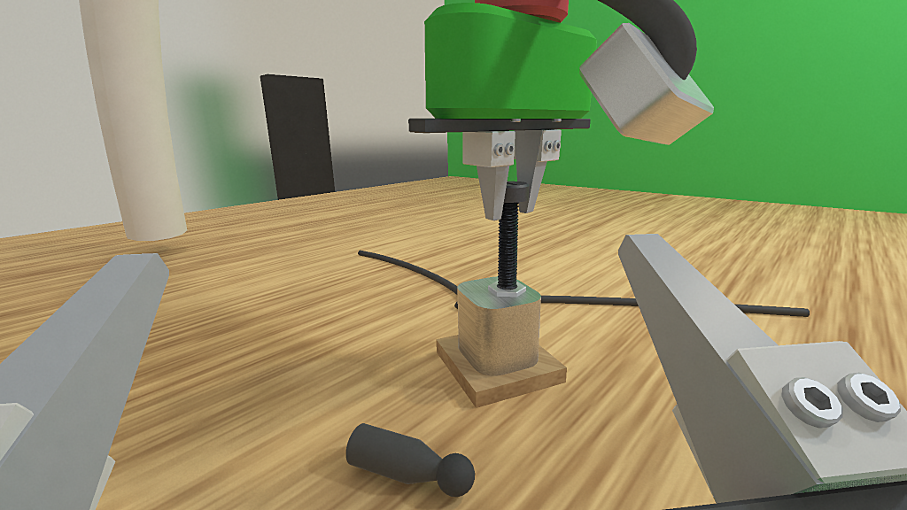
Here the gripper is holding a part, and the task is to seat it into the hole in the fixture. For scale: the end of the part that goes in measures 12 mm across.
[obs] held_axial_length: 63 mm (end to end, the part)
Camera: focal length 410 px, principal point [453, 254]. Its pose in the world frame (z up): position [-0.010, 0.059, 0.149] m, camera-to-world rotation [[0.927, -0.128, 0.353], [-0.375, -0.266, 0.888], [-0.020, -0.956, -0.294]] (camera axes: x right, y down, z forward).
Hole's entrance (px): [507, 286]
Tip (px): [507, 285]
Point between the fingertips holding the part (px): [510, 215]
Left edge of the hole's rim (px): [496, 285]
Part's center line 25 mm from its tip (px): [507, 246]
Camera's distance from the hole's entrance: 25.5 cm
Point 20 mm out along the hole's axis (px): [507, 254]
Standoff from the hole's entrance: 0.0002 m
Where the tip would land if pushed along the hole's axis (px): [507, 286]
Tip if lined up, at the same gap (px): [507, 285]
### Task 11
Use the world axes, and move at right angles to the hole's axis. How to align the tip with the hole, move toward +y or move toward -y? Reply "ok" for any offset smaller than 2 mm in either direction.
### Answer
ok
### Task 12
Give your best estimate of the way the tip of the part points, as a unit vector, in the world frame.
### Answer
[0.00, 0.00, -1.00]
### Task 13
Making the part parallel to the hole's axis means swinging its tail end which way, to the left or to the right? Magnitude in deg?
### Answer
0°
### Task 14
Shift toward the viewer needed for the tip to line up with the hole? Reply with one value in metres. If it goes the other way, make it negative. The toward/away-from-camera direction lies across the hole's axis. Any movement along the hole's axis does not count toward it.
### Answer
-0.0003
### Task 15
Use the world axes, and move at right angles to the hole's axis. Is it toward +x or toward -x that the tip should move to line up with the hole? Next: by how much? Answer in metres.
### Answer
0.0001 m +x
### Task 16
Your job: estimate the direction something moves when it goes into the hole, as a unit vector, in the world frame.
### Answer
[0.00, 0.00, -1.00]
